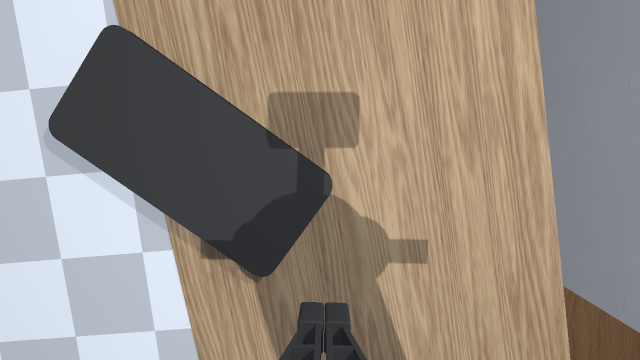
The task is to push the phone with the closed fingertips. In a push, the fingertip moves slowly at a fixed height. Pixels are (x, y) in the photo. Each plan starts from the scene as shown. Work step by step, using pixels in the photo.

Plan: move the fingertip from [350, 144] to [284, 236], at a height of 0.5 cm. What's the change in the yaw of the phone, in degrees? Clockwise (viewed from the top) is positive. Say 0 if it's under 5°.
Center of mass: [193, 155]
Looking along the push, its line passes 7.4 cm left of the center of mass.
Pushing on the left turns it clockwise.
Answer: 27

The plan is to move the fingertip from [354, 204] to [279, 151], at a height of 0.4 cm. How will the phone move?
Center of mass: [193, 155]
Looking along the push, its line passes 3.3 cm right of the center of mass.
Pushing on the right turns it counterclockwise.
Answer: It slides, and turns counterclockwise by about 10° (seen from above).
